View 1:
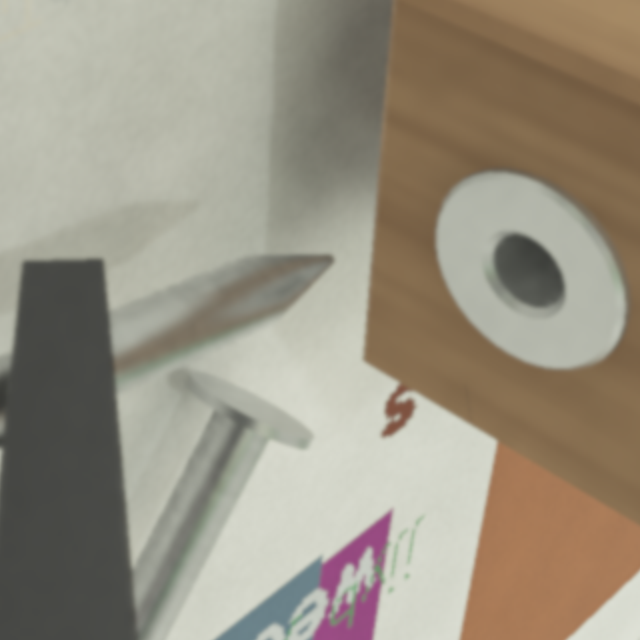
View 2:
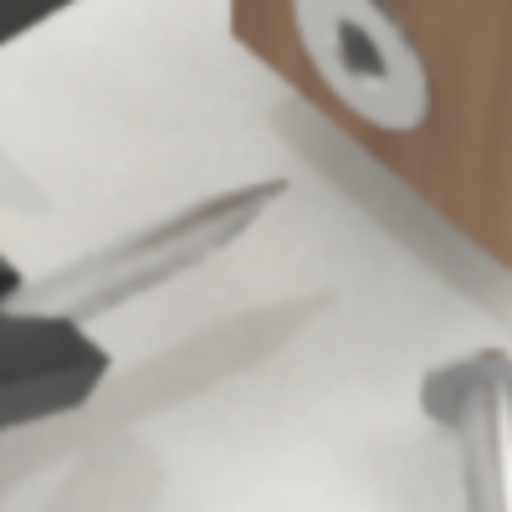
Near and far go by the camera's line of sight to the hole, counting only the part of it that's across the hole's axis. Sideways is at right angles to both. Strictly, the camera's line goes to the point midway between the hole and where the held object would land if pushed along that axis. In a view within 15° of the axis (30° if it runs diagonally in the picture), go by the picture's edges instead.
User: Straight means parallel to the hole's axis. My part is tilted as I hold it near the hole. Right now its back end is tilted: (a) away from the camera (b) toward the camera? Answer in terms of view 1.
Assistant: b
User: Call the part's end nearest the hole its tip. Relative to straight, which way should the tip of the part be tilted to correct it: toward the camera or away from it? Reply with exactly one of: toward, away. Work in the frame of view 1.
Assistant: toward
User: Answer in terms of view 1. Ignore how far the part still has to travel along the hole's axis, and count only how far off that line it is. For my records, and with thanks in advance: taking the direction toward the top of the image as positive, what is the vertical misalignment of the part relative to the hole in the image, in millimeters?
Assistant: +9 mm
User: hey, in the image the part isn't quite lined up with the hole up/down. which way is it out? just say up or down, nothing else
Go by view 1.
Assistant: up
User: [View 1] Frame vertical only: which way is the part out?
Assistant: Toward the top
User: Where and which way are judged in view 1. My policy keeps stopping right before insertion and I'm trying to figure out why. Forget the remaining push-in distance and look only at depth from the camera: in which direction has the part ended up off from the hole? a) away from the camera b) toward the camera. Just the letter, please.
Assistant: a
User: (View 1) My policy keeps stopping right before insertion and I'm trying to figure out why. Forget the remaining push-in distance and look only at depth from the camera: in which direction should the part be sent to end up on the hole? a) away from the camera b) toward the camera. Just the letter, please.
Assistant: b
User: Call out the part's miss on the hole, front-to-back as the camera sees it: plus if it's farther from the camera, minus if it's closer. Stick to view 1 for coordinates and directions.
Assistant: +7 mm
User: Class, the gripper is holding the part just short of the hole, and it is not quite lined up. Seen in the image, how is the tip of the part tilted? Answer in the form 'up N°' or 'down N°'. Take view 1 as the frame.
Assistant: down 8°
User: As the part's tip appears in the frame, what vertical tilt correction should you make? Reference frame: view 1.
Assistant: Tip tilted up
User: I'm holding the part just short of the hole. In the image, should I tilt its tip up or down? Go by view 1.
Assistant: Up
